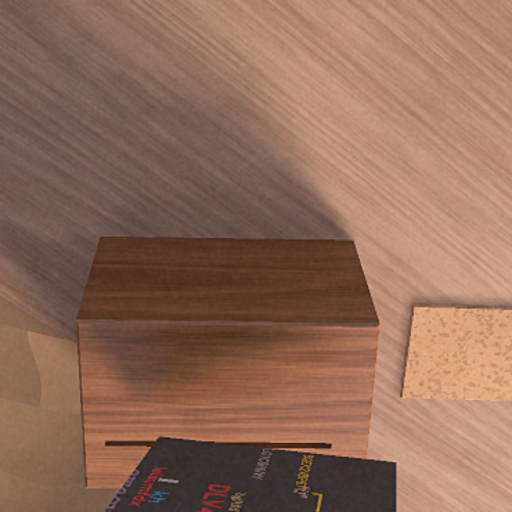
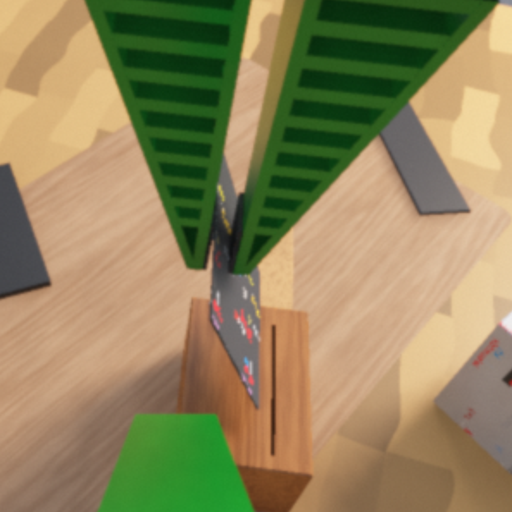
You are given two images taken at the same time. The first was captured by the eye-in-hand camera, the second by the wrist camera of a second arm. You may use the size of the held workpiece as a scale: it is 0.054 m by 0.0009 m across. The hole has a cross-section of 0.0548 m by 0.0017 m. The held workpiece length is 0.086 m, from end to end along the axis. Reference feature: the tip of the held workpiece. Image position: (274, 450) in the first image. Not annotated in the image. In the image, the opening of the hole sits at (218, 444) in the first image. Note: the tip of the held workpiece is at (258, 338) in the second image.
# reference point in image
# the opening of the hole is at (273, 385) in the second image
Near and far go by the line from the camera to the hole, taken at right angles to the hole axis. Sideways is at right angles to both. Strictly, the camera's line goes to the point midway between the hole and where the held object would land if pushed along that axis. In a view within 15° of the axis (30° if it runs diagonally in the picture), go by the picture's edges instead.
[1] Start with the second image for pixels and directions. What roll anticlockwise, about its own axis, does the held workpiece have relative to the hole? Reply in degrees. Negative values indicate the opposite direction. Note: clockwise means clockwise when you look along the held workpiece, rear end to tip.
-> 1
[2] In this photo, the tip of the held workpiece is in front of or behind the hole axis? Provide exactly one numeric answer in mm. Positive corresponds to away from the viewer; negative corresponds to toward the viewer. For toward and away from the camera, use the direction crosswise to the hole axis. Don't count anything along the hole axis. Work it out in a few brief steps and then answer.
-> The second image: tip at (258, 338), hole at (273, 385)
The first image: tip at (274, 450), hole at (218, 444)
Let g be the gap along the axis, d the offset away from the second image's camera, and s the offset to the right in the second image
s ≈ -11.2 mm
In the second image it looks 13.9 mm out along the axis: 0.5 g + 0.87 d + 0.04 s = 13.9
In the first image it looks 12.7 mm across the axis (right is positive): 0.96 d - 0.29 s = 12.7
Solving: g = 11.6 mm, d = 9.8 mm
So: 9.8
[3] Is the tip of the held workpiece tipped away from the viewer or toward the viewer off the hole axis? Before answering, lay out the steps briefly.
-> Tip at (258, 338)
50 mm back along its center line: (237, 282)
If it were straight, that would be at (286, 256)
The difference has a component of 34.6 px toward the viewer
At about 2.48 px/mm, that's 34.6 / 2.48 = 14.0 mm
Its rear end leans asin(14.0 / 50) = 16° that way, so its tip points away from the viewer
So: away
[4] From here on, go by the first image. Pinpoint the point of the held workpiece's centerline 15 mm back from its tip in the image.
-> (264, 478)
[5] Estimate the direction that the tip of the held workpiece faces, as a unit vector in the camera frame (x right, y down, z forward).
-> [0.20, -0.08, 0.98]
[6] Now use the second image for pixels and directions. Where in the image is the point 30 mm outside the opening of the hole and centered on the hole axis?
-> (290, 344)
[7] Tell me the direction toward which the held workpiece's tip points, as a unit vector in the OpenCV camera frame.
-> [0.24, 0.46, 0.85]
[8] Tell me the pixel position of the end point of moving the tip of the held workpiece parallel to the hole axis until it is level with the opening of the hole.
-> (253, 353)
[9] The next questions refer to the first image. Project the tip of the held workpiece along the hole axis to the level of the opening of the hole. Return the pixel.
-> (271, 418)
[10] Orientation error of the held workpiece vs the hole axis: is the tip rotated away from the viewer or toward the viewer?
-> away
